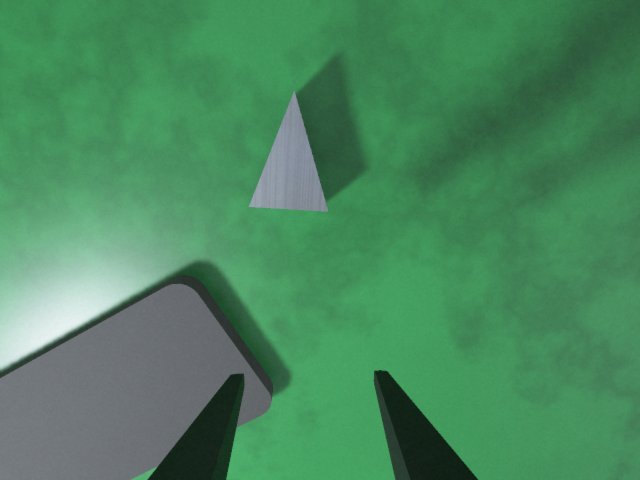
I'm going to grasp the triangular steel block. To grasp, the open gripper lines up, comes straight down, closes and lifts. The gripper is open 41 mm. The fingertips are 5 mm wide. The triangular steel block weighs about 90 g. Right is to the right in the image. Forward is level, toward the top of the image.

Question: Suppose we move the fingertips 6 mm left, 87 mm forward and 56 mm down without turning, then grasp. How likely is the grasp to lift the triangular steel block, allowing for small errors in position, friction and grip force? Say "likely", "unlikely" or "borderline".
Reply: likely
